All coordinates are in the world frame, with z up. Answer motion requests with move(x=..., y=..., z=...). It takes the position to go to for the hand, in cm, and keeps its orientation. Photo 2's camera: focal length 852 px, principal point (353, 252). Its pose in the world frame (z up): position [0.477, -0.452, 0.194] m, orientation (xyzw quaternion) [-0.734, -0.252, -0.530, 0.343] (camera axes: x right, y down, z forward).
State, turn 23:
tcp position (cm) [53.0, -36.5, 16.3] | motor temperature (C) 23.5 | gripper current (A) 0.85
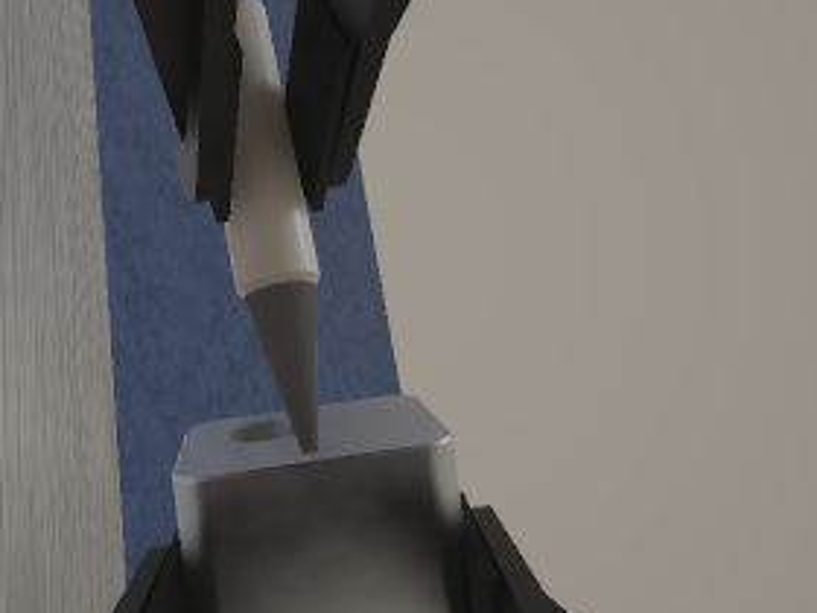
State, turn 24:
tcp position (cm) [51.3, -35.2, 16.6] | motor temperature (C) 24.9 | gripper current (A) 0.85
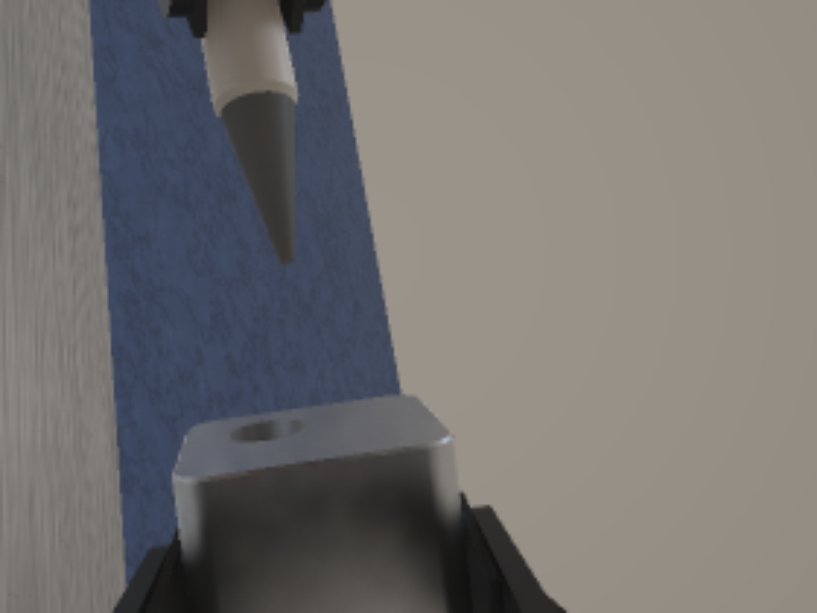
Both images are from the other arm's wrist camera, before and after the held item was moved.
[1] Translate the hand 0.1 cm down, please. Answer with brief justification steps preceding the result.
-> Now at [51.3, -35.2, 16.6]
Move by [0.0, 0.0, -0.1]
x: 51.3 + 0.0 = 51.3
y: -35.2 + 0.0 = -35.2
z: 16.6 - 0.1 = 16.5
Final answer: move(x=51.3, y=-35.2, z=16.5)
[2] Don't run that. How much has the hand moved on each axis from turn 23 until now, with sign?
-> [-1.7, 1.3, 0.3]
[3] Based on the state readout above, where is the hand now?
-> [51.3, -35.2, 16.6]
